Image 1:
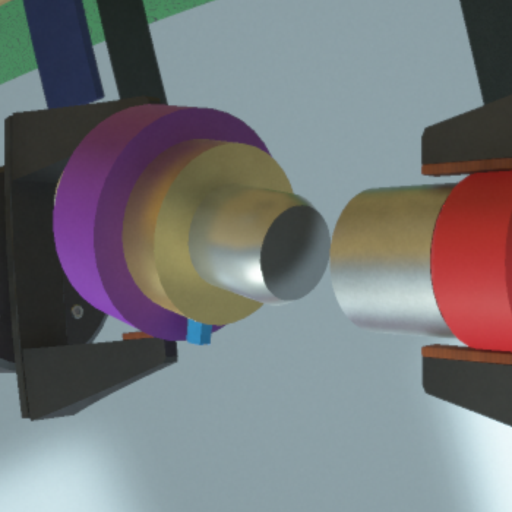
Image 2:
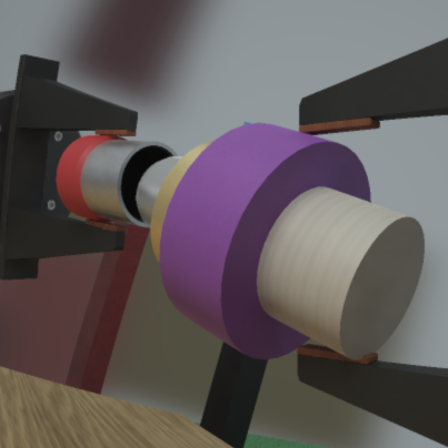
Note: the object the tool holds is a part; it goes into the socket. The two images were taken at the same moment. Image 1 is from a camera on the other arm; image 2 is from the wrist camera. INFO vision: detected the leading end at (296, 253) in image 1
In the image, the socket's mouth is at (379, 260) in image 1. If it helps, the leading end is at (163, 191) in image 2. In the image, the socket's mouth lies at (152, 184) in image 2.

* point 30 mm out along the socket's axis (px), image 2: (213, 192)
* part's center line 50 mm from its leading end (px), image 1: (166, 217)
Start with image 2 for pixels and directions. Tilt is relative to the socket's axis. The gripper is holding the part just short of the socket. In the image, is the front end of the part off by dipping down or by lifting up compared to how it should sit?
up
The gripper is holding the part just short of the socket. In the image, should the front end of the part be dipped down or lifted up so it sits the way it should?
down
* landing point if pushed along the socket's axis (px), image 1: (352, 253)
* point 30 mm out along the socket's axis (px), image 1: (279, 259)
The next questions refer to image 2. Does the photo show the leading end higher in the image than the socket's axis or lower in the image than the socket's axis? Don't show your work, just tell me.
lower
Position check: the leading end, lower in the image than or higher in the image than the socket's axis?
lower
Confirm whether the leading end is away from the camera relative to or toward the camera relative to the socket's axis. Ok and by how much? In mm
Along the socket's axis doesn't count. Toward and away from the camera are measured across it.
toward, 8.1 mm
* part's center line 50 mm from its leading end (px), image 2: (282, 244)
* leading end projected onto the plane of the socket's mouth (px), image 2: (133, 187)
